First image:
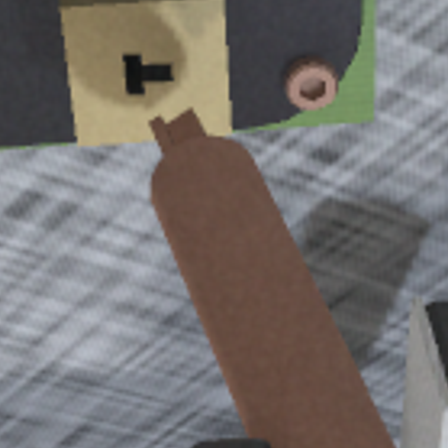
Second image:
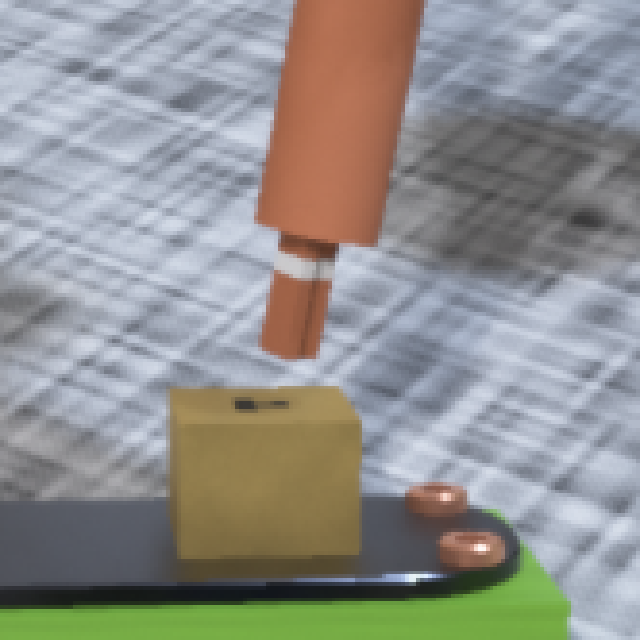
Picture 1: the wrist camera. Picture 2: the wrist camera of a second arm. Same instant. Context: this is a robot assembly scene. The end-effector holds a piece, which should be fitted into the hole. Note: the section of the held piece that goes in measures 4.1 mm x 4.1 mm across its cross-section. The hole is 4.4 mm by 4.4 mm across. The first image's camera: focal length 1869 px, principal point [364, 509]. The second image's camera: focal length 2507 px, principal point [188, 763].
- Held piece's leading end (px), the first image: [177, 124]
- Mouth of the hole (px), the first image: [148, 73]
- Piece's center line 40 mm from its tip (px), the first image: [298, 391]
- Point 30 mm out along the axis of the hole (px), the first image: [168, 267]
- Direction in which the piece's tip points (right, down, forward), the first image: [-0.31, -0.67, 0.67]
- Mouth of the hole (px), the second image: [261, 404]
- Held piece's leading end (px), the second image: [291, 356]
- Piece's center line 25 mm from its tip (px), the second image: [351, 48]
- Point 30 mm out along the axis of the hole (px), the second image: [264, 36]
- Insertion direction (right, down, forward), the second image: [0.00, 0.94, 0.34]
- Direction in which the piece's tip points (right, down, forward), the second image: [-0.18, 0.93, 0.32]
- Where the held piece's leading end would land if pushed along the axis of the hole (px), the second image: [291, 411]
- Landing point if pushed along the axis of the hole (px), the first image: [173, 97]
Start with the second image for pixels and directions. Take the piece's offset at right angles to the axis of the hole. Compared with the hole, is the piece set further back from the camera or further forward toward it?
Further forward
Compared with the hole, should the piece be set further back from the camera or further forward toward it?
Further back
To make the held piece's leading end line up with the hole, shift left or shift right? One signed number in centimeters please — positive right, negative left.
-0.25
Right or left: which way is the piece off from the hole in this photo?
It's off to the right.
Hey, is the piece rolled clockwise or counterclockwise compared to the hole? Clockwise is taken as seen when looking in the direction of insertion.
Counterclockwise
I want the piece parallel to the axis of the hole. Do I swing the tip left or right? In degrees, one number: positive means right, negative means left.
10
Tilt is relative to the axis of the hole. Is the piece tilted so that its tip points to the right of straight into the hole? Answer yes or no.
no
